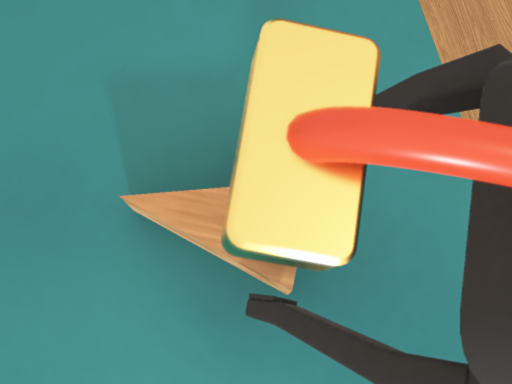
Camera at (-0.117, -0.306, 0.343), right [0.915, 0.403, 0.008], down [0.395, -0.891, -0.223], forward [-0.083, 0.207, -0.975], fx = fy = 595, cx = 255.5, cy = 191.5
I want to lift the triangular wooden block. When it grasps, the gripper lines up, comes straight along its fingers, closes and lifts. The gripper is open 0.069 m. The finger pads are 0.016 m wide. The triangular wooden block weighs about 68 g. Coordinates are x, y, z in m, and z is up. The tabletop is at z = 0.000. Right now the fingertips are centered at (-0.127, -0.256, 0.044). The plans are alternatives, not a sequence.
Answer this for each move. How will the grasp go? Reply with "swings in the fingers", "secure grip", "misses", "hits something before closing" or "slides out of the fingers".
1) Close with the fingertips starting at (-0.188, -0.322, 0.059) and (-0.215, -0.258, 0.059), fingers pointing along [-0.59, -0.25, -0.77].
misses
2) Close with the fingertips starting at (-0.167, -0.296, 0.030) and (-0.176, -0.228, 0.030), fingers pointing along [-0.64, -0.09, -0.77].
secure grip
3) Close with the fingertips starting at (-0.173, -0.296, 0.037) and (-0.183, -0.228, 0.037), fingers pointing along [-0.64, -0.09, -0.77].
secure grip
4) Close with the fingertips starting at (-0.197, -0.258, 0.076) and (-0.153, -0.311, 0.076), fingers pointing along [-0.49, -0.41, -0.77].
misses
